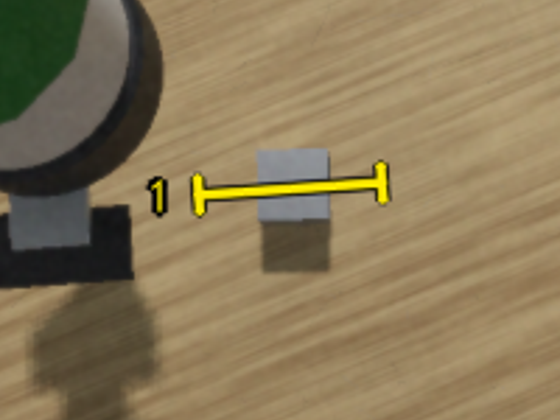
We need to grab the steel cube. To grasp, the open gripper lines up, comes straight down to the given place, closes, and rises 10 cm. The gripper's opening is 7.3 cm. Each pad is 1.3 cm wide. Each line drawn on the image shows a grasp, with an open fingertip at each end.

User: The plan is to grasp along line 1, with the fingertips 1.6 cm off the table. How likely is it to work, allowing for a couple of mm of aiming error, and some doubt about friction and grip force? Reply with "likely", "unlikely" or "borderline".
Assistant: likely
